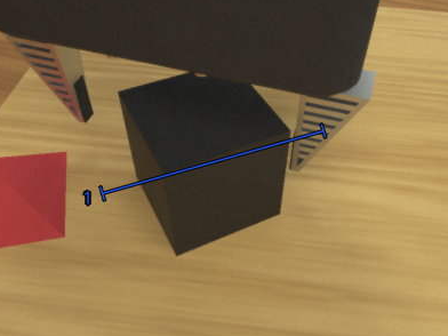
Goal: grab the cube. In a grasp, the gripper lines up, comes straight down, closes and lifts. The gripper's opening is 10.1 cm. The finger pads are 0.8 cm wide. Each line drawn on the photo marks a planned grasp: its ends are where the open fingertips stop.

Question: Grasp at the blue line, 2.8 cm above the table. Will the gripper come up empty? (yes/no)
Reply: no
